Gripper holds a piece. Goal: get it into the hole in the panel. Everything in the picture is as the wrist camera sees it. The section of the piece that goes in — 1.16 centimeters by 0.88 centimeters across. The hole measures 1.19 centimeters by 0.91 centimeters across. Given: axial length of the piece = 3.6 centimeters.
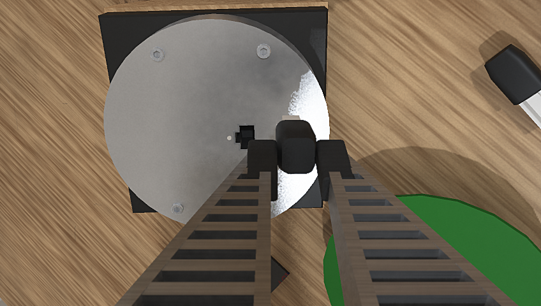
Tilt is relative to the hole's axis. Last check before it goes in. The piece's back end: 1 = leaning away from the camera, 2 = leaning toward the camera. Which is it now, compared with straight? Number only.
2
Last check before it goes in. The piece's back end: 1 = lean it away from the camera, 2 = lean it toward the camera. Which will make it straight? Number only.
1
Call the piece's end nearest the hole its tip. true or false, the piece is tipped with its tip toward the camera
false
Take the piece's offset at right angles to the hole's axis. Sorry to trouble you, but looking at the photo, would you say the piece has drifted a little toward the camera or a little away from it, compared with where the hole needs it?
toward
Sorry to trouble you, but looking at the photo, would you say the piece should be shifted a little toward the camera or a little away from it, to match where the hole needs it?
away
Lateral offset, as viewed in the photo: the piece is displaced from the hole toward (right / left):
Right
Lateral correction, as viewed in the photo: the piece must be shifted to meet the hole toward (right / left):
Left
